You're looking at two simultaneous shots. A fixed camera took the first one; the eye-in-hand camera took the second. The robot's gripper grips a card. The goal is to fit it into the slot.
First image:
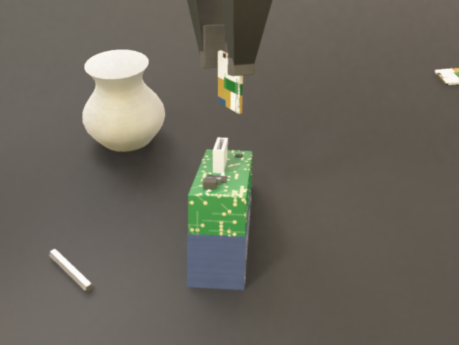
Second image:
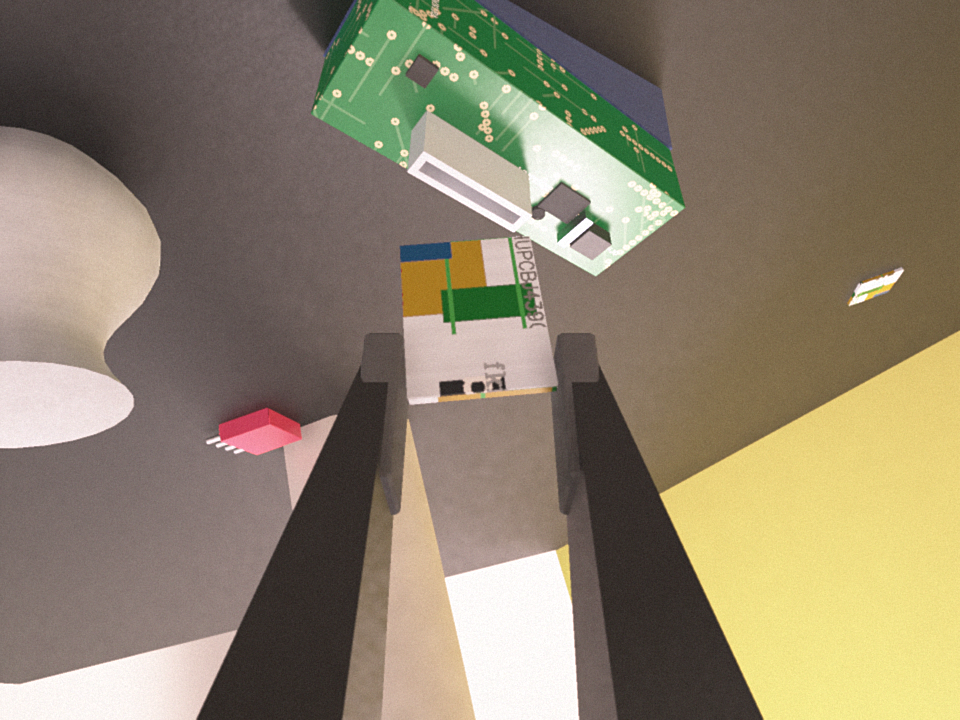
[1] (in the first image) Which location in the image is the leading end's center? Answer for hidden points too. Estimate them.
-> (229, 107)
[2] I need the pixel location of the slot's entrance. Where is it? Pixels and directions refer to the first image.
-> (220, 144)
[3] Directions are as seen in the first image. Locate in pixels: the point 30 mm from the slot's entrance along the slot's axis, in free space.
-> (221, 95)
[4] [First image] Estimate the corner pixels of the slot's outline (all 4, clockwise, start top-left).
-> (220, 138), (224, 138), (221, 150), (216, 149)
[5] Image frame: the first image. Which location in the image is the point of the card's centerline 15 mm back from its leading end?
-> (230, 83)
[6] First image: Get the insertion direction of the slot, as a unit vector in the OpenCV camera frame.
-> [-0.02, 0.95, 0.32]
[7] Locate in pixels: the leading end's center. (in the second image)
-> (465, 243)
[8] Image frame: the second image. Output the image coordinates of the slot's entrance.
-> (471, 194)
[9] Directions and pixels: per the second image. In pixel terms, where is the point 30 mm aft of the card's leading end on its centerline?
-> (482, 384)
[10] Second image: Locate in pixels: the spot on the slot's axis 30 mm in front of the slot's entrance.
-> (470, 302)
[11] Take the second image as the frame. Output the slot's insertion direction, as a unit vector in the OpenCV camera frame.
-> [0.00, -0.82, 0.58]
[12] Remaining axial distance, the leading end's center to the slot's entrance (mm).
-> 21 mm
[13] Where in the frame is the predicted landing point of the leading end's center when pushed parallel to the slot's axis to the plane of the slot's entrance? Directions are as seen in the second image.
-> (466, 168)
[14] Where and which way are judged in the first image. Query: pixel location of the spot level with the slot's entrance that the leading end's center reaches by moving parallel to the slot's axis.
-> (229, 142)
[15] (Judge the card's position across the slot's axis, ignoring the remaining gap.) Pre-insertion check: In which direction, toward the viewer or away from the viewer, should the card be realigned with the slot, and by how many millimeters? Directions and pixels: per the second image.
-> Away from the viewer, 7 mm
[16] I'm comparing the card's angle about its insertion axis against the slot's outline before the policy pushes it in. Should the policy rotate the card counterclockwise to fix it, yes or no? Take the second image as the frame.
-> No.
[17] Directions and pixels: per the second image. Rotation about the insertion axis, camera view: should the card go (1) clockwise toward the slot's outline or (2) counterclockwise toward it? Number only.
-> 1
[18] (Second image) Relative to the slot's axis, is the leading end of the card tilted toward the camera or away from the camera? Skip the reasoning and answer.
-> Toward
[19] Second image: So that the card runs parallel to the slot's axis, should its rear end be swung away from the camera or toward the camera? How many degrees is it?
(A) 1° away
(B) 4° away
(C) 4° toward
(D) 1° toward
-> C
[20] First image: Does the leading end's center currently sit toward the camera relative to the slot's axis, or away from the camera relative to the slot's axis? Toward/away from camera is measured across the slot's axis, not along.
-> Away
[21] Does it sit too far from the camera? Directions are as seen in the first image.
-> Yes.
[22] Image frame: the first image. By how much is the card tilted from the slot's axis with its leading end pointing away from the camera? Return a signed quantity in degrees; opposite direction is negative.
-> 7
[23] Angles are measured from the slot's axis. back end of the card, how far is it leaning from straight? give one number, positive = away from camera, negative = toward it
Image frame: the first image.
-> -7°
